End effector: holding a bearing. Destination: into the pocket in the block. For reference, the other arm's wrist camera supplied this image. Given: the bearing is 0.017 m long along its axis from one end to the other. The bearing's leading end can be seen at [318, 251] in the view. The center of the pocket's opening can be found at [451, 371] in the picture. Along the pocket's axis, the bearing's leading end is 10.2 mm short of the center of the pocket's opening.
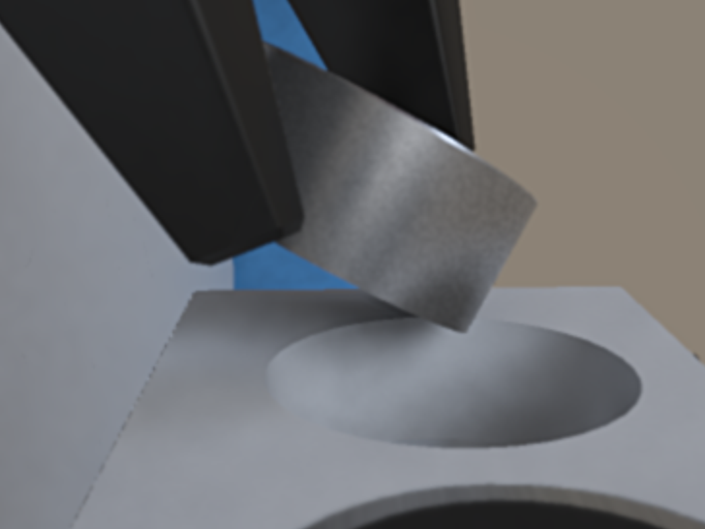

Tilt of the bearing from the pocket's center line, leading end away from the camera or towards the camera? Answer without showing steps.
Towards
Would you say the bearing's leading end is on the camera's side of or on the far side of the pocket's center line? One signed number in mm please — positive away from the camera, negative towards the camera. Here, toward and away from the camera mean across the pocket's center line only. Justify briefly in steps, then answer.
Leading end at [318, 251], pocket at [451, 371]
Gap along the axis ≈ 10.2 mm
Pushed straight in, it lands at [320, 332]
Its miss has a component of 37.8 px away from the camera
Scale that way ≈ 2.78 px/mm
Offset = 37.8 / 2.78 = 13.6 mm
Answer: 13.6
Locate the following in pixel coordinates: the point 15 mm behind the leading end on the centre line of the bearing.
[378, 138]
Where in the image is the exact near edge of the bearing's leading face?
[321, 268]
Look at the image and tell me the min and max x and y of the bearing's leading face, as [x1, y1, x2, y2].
[162, 170, 466, 333]
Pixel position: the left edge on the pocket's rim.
[265, 370]
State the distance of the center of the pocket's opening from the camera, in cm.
10.6 cm
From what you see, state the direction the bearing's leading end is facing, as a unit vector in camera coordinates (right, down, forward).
[-0.47, 0.87, 0.13]
